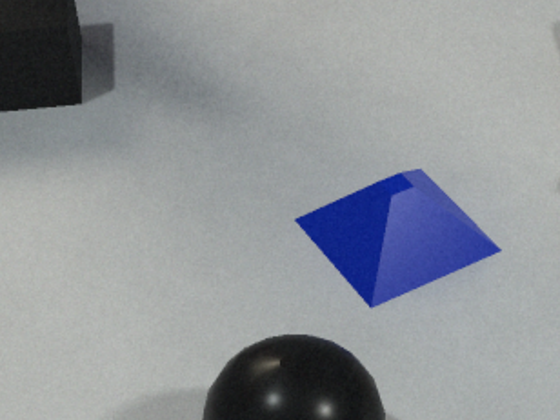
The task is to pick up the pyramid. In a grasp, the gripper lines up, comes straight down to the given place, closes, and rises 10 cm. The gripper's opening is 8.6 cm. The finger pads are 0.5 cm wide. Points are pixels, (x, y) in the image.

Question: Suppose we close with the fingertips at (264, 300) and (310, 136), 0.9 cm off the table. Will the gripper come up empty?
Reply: Yes.
